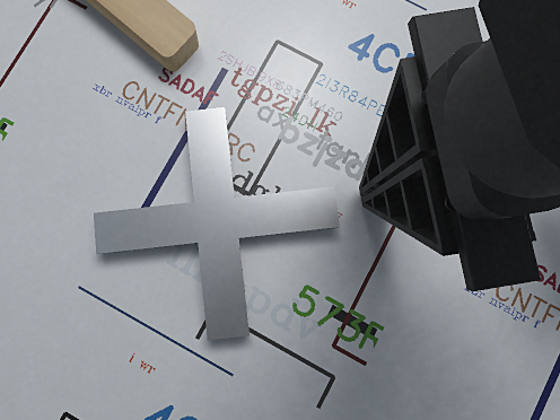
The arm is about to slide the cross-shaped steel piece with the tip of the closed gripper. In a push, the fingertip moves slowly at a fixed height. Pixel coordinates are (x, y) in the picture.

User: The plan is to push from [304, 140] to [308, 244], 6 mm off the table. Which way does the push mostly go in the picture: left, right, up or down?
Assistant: down

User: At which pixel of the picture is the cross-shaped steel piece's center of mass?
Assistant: [217, 220]

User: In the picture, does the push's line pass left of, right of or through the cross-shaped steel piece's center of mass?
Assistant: Right of it

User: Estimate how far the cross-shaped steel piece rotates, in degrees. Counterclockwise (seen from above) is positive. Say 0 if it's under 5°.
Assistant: -26
